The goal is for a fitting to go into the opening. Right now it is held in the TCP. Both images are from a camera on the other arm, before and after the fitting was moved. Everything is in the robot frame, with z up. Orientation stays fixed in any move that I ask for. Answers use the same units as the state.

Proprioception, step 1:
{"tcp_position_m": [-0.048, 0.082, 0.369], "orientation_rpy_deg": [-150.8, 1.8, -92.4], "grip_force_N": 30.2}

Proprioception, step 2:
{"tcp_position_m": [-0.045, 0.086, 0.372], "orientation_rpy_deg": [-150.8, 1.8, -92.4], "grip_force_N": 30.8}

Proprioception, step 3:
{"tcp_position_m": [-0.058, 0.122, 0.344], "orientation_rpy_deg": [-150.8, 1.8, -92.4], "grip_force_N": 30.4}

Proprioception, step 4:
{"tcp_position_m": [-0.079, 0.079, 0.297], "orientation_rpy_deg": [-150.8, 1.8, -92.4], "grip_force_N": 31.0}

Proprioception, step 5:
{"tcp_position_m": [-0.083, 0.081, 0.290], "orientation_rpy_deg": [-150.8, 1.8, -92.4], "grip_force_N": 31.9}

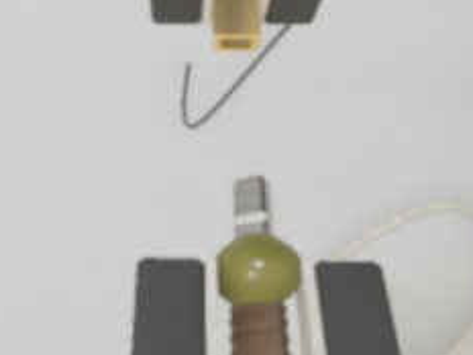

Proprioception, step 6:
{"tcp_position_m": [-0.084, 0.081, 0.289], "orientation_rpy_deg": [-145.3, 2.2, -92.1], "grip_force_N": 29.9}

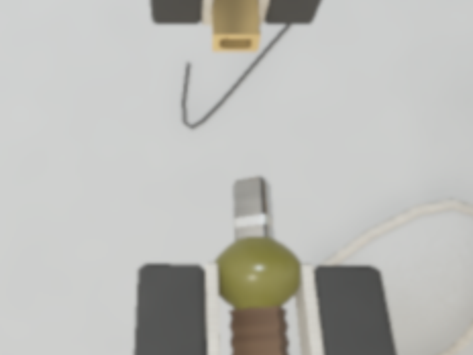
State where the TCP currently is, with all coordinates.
[-0.084, 0.081, 0.289]
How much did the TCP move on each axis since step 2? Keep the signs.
[-0.039, -0.005, -0.083]
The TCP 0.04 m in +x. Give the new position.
[-0.044, 0.081, 0.289]
